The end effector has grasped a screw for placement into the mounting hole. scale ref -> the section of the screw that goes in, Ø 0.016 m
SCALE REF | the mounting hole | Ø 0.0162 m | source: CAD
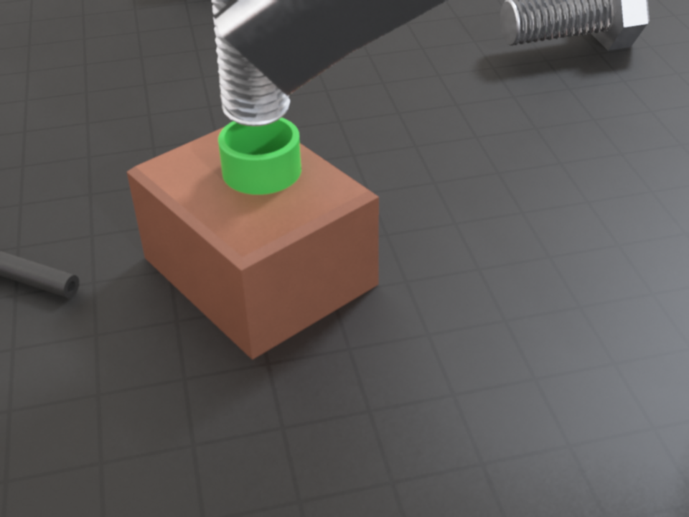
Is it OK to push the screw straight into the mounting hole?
Not yet. Tilt the screw's upper end 8 degrees away from the viewer, pivoting on its bottom. Then slide it straight in.
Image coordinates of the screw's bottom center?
(255, 105)
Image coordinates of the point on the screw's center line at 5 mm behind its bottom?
(254, 88)
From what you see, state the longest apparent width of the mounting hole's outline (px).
69
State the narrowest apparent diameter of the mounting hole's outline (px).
38
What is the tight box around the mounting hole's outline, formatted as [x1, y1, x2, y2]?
[224, 117, 292, 154]
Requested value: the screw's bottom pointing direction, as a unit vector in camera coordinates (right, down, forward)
[-0.03, 0.67, 0.74]
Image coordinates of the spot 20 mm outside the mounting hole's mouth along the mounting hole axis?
(251, 59)
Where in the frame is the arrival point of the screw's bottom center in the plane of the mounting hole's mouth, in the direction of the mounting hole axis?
(258, 135)
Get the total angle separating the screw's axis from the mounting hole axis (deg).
8
